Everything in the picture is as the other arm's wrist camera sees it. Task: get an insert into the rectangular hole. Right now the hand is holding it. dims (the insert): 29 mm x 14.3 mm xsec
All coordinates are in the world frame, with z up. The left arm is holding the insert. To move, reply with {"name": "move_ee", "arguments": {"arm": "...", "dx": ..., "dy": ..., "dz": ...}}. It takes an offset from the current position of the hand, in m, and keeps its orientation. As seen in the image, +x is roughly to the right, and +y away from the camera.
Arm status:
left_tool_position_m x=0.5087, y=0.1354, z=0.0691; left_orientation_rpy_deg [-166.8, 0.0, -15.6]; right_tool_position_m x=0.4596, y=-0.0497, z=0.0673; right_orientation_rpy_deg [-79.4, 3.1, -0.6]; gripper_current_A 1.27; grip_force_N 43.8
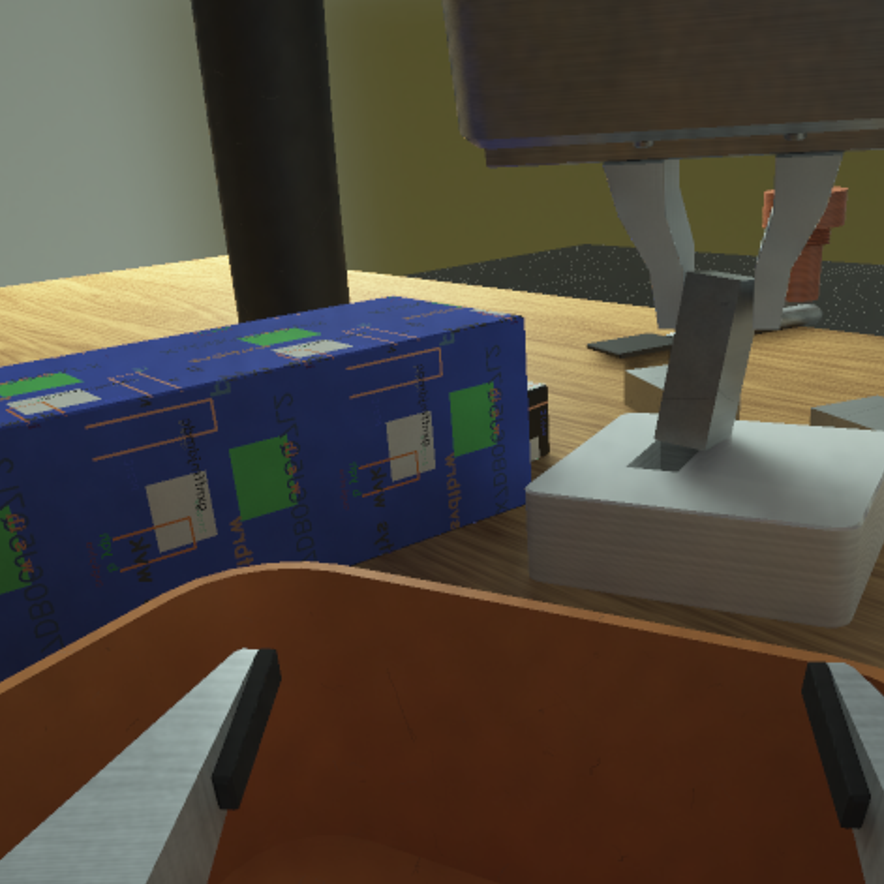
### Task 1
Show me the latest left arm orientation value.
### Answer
[-166.8, 0.0, -15.6]

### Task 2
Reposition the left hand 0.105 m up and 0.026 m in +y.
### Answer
{"name": "move_ee", "arguments": {"arm": "left", "dx": 0.0000, "dy": 0.0260, "dz": 0.1050}}
